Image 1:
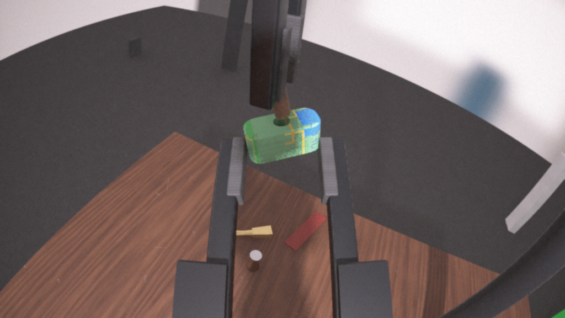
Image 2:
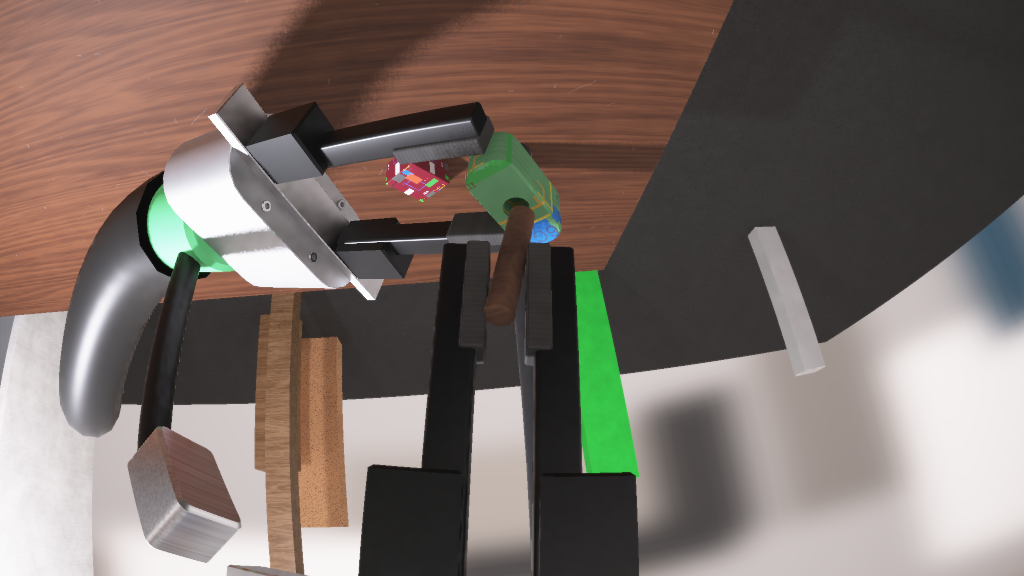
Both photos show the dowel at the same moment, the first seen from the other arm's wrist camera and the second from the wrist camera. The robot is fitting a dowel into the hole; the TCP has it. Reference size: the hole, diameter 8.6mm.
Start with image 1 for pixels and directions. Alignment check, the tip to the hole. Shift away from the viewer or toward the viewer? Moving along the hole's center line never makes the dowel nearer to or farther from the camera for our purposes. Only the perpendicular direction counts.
Toward
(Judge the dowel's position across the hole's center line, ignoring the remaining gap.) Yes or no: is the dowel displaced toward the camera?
No
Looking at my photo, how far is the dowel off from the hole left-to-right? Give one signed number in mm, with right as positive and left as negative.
+0.8 mm
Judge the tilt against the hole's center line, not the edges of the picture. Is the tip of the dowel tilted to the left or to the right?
The tip is tilted to the right.
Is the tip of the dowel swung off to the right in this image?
Yes.
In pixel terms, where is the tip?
(282, 114)
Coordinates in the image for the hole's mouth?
(281, 121)
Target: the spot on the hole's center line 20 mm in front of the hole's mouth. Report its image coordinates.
(278, 85)
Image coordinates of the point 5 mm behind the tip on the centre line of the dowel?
(280, 106)
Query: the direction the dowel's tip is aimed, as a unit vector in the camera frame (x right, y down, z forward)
[0.16, 0.63, 0.76]
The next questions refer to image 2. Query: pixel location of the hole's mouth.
(516, 207)
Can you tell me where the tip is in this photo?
(522, 214)
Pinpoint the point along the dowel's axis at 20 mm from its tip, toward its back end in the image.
(512, 257)
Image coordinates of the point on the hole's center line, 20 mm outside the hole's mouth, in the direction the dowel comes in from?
(515, 253)
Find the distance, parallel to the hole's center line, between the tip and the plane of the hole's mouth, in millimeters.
3.0 mm
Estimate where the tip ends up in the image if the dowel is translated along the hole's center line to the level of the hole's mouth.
(522, 208)
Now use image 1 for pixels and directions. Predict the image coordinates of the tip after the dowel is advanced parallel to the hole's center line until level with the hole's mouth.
(283, 119)
